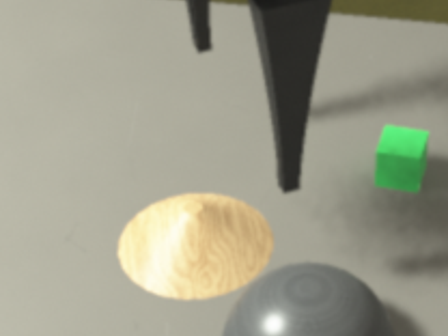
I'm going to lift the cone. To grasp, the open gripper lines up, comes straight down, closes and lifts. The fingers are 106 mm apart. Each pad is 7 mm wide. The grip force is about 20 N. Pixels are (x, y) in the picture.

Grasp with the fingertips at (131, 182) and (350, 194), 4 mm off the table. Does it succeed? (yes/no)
no
